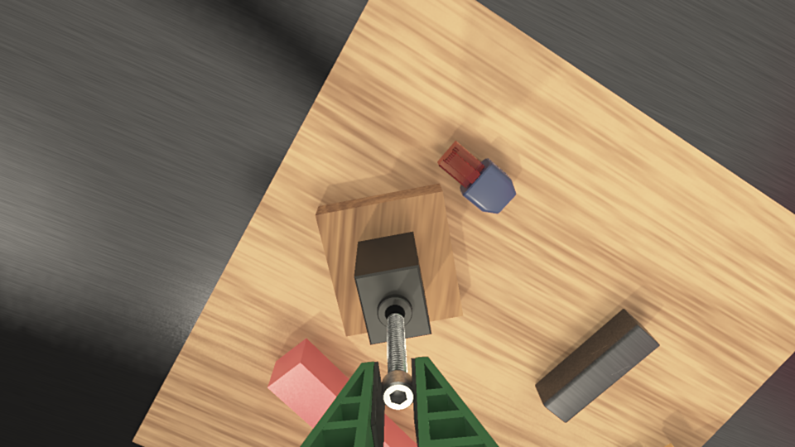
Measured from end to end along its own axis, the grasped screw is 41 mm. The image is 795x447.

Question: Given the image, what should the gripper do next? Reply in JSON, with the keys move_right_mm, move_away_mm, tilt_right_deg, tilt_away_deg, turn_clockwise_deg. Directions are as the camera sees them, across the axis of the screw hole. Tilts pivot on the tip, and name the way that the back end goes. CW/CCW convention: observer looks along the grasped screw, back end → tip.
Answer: {"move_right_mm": -0.1, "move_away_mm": 0.0, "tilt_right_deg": 0, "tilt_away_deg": 0, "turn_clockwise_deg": 0}
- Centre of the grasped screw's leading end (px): (395, 320)
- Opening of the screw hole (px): (394, 313)
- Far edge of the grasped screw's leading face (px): (395, 327)
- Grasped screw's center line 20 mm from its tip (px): (396, 353)
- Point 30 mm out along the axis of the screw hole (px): (397, 363)
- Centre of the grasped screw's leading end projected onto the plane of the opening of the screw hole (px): (395, 313)
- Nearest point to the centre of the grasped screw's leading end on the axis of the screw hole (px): (395, 320)
